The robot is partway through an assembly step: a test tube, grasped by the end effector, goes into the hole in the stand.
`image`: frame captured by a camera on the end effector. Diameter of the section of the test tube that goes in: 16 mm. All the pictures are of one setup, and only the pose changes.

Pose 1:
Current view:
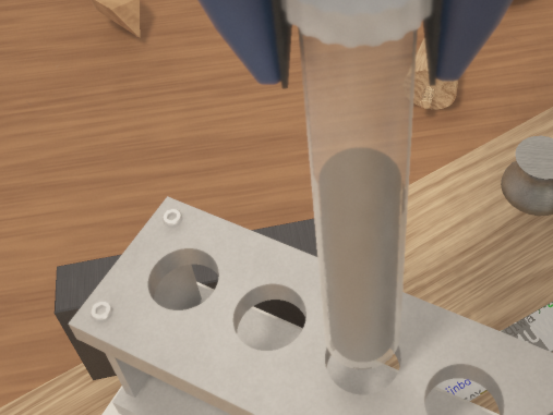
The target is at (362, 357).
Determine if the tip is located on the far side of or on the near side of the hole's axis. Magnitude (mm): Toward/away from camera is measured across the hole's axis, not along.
near side, 0.5 mm
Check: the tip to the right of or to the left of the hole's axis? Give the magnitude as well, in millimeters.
0.0 mm
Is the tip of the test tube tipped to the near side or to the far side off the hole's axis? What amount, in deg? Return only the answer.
0.0°
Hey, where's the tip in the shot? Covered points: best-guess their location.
(362, 335)
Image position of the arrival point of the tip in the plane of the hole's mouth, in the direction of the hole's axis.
(362, 359)
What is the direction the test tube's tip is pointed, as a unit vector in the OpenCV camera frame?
[0.01, 0.70, 0.72]

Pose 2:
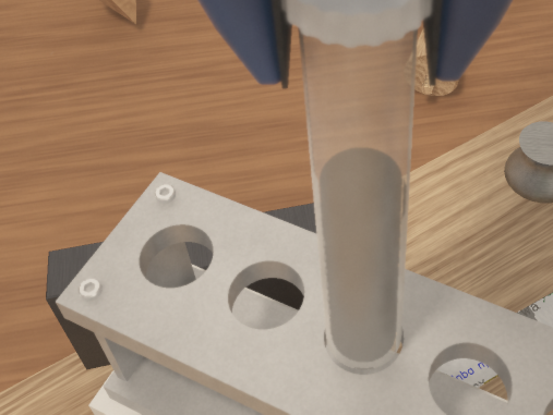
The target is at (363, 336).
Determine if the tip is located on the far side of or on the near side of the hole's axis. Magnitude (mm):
0.0 mm
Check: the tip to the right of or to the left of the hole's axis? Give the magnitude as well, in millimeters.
0.0 mm
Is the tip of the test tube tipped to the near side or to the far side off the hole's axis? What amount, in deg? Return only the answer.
0.0°
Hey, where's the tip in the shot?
(363, 335)
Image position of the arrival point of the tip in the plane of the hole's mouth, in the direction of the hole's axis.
(363, 336)
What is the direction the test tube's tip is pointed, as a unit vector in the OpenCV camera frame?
[0.01, 0.70, 0.72]

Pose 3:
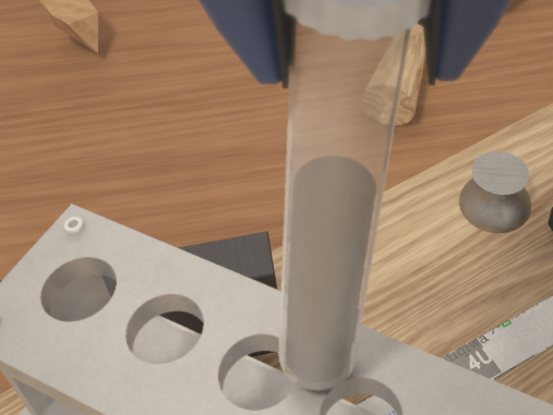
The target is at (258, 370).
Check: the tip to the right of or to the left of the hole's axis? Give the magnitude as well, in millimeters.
right, 12.5 mm
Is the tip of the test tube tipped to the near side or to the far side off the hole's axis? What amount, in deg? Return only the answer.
near side, 0.2°
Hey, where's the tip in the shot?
(317, 356)
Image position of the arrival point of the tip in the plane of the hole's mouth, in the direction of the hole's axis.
(318, 365)
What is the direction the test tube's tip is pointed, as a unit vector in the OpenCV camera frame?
[-0.09, 0.73, 0.67]

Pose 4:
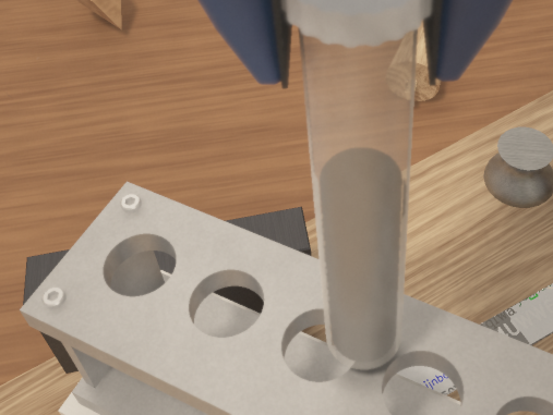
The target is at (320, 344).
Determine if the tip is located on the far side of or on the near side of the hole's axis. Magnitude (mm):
near side, 1.0 mm
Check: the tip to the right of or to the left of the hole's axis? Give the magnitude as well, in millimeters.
right, 9.4 mm
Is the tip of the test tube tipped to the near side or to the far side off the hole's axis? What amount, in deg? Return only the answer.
0.0°
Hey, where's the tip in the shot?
(363, 335)
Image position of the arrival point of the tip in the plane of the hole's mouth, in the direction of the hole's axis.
(364, 345)
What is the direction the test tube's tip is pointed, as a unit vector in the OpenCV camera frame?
[0.01, 0.70, 0.72]

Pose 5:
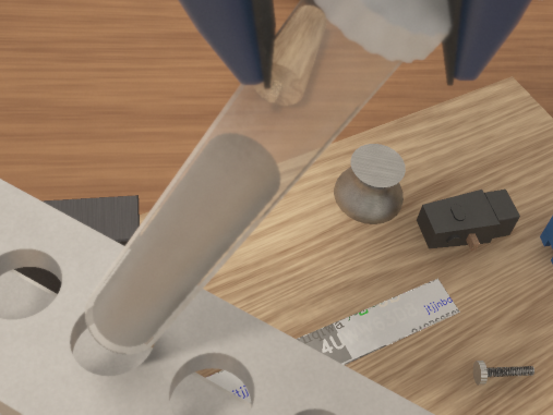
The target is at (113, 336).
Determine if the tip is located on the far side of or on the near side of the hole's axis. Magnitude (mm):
near side, 0.7 mm
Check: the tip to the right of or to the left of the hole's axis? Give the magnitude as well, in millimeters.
right, 2.1 mm
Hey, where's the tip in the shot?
(123, 318)
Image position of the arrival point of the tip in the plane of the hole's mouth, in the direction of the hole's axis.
(124, 337)
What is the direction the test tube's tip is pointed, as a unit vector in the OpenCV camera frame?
[-0.52, 0.61, 0.59]

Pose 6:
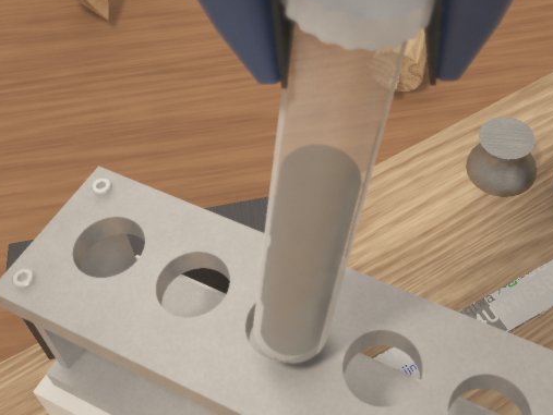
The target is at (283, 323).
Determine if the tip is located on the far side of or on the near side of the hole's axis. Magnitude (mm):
near side, 4.4 mm
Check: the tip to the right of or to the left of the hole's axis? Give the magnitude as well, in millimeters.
right, 1.3 mm
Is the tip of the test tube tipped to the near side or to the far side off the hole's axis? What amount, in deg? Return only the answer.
far side, 2.4°
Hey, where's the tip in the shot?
(290, 329)
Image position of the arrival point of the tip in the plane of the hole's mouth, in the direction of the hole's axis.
(292, 340)
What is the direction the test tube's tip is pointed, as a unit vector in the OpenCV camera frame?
[-0.15, 0.68, 0.72]

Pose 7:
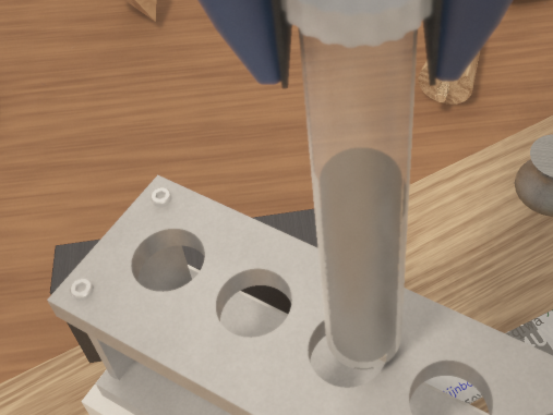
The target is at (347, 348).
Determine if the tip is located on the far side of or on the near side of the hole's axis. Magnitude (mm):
far side, 1.6 mm
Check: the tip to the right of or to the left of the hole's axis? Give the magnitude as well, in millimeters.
right, 3.5 mm
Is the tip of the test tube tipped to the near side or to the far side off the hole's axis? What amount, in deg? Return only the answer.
0.0°
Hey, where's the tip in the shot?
(363, 335)
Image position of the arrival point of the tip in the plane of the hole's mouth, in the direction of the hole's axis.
(363, 340)
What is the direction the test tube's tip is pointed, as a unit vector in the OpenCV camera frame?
[0.01, 0.70, 0.72]
